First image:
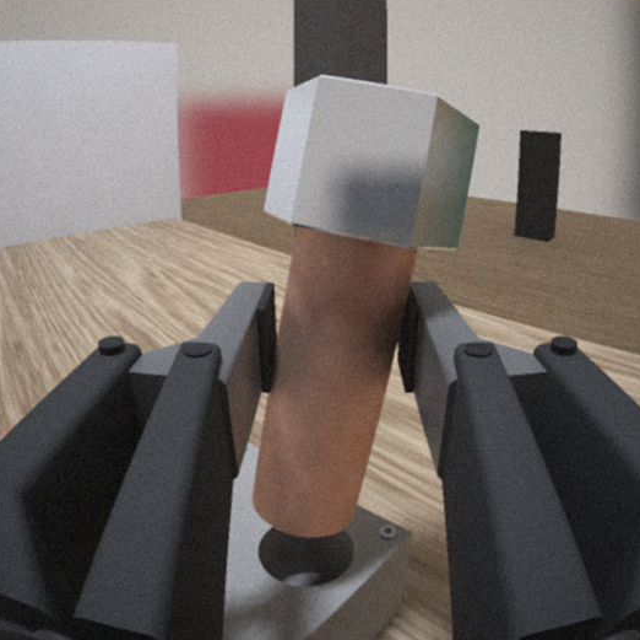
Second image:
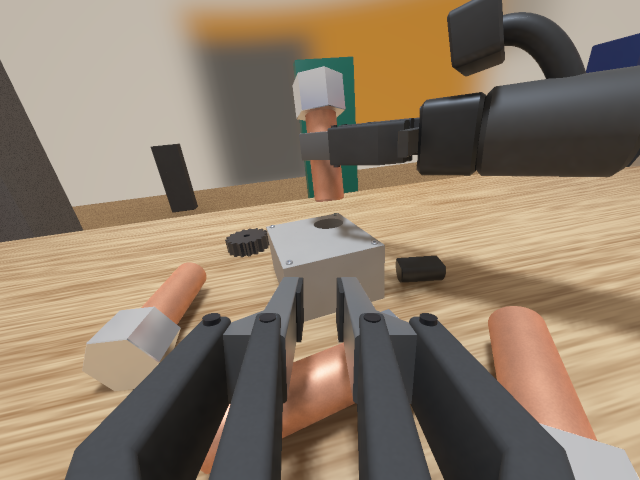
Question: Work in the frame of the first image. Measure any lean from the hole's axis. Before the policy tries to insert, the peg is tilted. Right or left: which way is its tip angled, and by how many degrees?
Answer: Left, 11.6 degrees
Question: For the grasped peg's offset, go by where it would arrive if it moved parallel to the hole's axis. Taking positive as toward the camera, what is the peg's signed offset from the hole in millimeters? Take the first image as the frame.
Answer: +3 mm
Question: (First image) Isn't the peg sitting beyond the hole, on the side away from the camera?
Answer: No
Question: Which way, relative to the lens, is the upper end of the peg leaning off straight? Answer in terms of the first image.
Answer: Away from the lens
